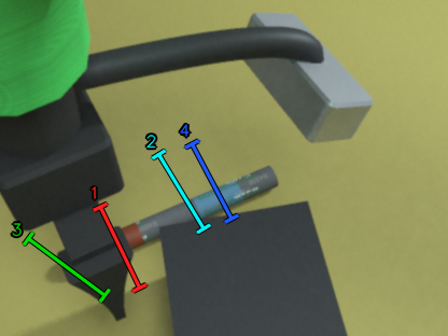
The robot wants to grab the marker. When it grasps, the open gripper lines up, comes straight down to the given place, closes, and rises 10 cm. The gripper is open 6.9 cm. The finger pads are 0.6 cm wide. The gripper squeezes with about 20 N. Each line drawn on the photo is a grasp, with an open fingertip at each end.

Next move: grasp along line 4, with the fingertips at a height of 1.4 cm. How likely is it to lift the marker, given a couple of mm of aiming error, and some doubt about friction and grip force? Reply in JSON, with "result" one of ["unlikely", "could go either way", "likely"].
{"result": "unlikely"}
